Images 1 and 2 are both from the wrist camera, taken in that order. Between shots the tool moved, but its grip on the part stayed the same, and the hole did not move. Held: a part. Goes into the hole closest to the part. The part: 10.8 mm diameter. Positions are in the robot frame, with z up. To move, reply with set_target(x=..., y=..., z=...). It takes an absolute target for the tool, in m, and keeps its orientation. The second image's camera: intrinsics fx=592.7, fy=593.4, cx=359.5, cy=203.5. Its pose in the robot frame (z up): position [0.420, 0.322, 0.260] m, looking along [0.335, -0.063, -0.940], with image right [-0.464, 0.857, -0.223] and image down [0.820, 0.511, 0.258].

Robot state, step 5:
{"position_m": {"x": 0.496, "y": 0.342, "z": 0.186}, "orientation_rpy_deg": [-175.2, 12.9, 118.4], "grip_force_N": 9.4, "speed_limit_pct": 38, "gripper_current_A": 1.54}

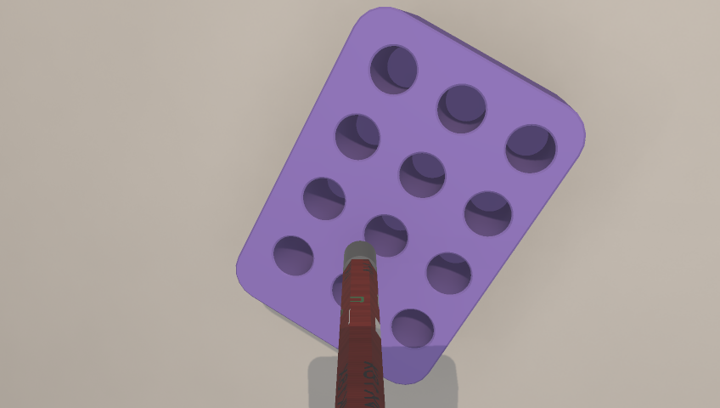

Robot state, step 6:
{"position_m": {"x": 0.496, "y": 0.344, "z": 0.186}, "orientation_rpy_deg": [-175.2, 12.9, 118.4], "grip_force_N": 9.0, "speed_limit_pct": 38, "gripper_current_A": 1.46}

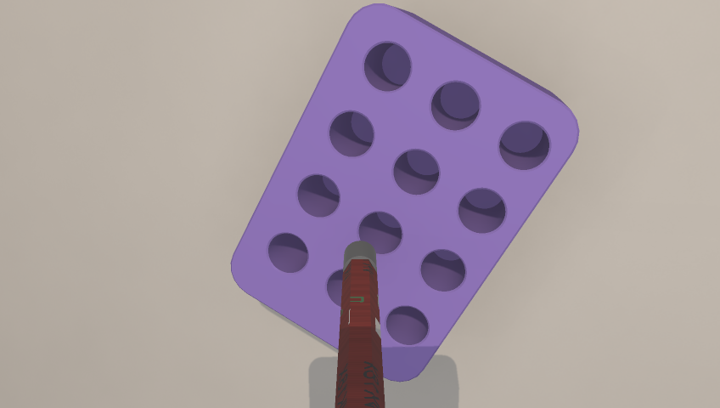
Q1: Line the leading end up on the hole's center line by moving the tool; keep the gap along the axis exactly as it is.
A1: set_target(x=0.489, y=0.346, z=0.186)
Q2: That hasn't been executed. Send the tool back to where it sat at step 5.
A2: set_target(x=0.496, y=0.342, z=0.186)
